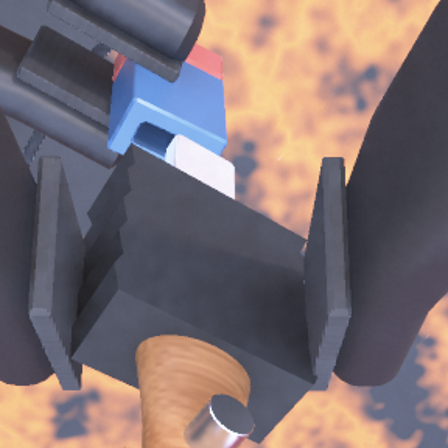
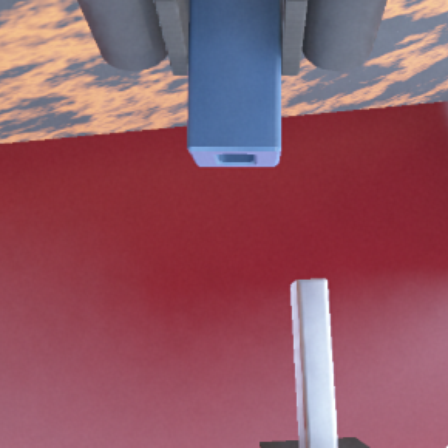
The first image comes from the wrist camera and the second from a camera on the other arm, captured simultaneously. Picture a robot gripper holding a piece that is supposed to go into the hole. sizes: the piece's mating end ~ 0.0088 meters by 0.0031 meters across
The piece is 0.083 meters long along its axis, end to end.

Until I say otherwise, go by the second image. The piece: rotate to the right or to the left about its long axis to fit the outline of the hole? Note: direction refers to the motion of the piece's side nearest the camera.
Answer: Left
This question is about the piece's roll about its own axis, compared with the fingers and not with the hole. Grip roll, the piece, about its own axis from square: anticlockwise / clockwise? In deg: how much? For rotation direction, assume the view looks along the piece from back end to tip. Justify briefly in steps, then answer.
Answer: Across its tip, its midline runs from (293, 282) to (322, 280)
Square in the fingers, that would run from (295, 282) to (320, 280)
So it's rolled about 32° clockwise
Answer: Clockwise, 32°
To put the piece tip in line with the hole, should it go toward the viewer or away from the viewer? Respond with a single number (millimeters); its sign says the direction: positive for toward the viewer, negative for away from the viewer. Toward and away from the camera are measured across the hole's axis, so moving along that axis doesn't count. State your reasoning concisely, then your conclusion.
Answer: The second image: tip at (308, 281), hole at (235, 159)
The first image: tip at (200, 157), hole at (167, 146)
Let g be the gap along the axis, d the offset away from the second image's camera, and s the offset to the right in the second image
s ≈ 7.5 mm
In the second image it looks 12.4 mm out along the axis: 0.99 g + 0.11 d = 12.4
In the first image it looks 4.3 mm across the axis (right is positive): 0.9 d + 0.44 s = 4.3
Solving: g = 12.4 mm, d = 1.1 mm
Answer: 1.1
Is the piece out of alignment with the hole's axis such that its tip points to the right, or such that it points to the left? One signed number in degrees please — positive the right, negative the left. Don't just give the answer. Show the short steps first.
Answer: Tip at (308, 281)
10 mm back along its center line: (314, 384)
If it were straight, that would be at (309, 383)
The difference has a component of 4.7 px to the right
At about 10.0 px/mm, that's 4.7 / 10.0 = 0.5 mm
Its back end leans asin(0.5 / 10) = 3° that way, so its tip points to the left
Answer: -3
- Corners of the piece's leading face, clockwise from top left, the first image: (178, 133), (234, 164), (221, 181), (166, 150)
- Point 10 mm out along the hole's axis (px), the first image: (166, 186)
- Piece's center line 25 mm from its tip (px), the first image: (196, 270)
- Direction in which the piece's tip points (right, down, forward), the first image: [0.01, -0.67, 0.74]
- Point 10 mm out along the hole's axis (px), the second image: (235, 257)
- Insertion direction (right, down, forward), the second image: [0.00, -0.98, 0.21]
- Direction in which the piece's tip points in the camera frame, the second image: [-0.05, -0.96, 0.27]
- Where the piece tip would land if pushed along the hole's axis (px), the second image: (306, 160)
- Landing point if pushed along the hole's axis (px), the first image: (198, 107)
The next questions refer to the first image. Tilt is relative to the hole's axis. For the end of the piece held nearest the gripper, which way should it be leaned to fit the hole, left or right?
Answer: right
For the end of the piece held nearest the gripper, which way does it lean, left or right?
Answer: left
